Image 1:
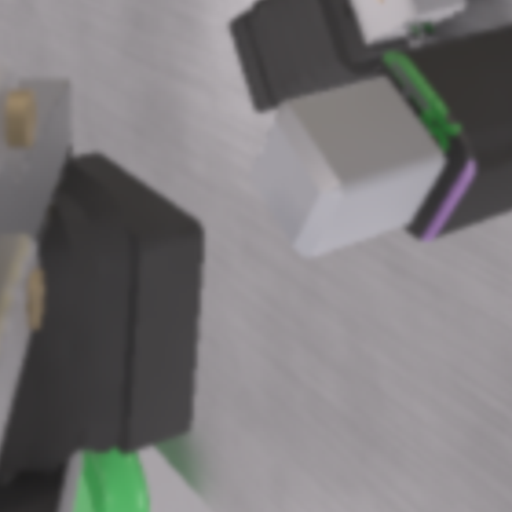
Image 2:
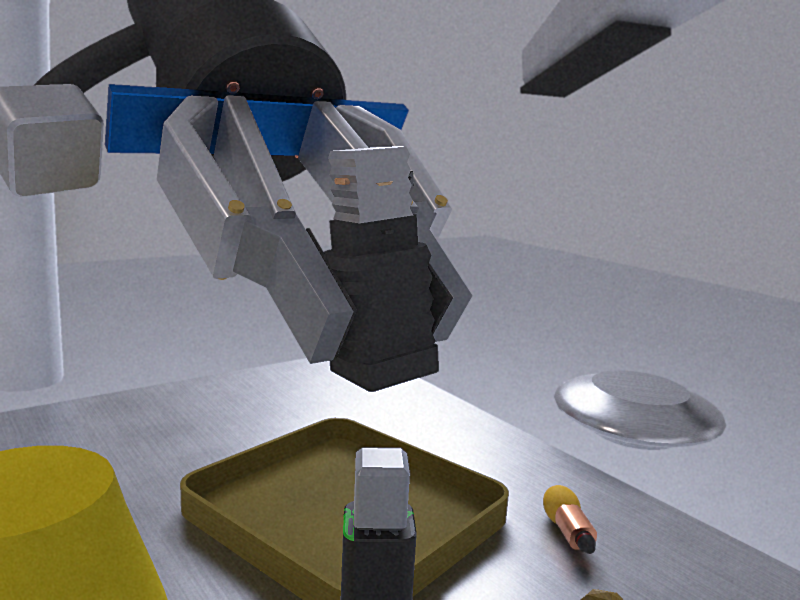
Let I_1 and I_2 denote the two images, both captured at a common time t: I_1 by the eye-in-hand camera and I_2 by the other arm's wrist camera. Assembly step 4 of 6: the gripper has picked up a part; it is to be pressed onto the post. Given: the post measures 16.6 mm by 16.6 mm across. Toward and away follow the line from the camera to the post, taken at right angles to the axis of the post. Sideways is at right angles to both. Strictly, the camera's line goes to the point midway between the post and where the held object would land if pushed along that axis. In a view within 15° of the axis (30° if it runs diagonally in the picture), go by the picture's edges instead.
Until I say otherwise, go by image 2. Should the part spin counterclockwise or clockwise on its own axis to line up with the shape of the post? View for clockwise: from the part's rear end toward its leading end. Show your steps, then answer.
Across its leading end, its midline runs from [348, 381] to [417, 361]
Matched to the post, that would run from [342, 374] to [424, 367]
So it's rolled about 31° counterclockwise
Answer: Clockwise
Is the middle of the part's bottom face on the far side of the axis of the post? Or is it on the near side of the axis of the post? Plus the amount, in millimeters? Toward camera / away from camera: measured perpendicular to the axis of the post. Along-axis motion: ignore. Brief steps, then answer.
Image 2: leading end at [383, 371], post at [382, 457]
Image 1: leading end at [141, 284], post at [283, 183]
Let g be the gap along the axis, d the offset away from image 2's camera, and s the offset to the right in image 2
s ≈ -0.9 mm
In image 2 it looks 26.6 mm out along the axis: 0.89 g + 0.46 d = 26.6
In image 1 it looks 6.7 mm across the axis (down is positive): 0.9 d + 0.44 s = 6.7
Solving: g = 25.8 mm, d = 7.9 mm
Answer: Far side, 7.9 mm
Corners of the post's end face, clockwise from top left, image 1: [274, 118], [321, 192], [292, 248], [249, 175]
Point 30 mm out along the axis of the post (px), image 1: [85, 242]
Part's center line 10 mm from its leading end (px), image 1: [67, 303]
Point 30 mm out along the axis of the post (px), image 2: [386, 367]
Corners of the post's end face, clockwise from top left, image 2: [361, 447], [401, 448], [404, 467], [362, 467]
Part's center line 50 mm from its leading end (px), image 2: [372, 213]
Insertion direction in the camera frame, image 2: [-0.05, 0.97, 0.24]
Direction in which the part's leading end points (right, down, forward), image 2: [0.06, 0.97, 0.25]
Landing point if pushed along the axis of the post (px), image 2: [380, 446]
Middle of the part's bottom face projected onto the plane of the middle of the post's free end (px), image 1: [313, 227]
